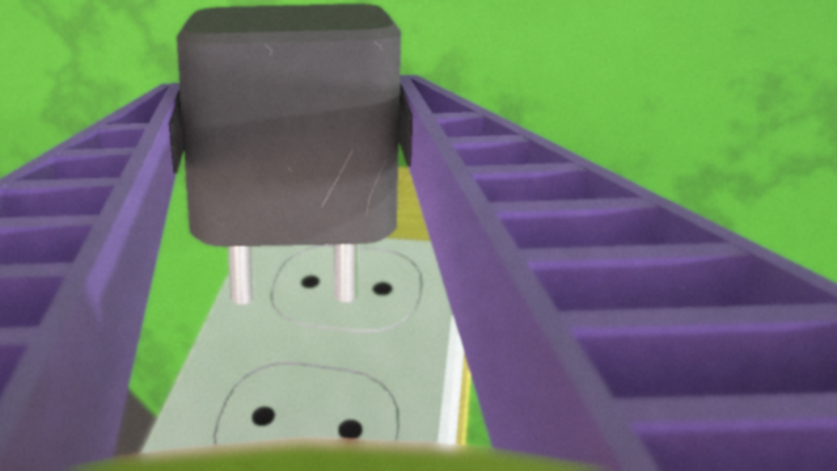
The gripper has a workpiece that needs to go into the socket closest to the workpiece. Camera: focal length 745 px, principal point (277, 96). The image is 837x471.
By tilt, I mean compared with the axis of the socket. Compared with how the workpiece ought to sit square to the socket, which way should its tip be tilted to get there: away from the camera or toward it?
Away from the camera
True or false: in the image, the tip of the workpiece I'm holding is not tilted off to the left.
False
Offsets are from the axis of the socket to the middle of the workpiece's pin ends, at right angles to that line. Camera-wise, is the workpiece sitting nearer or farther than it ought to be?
nearer
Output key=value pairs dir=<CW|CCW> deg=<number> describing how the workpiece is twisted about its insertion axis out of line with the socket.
dir=CCW deg=17
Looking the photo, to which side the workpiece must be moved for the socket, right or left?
Left
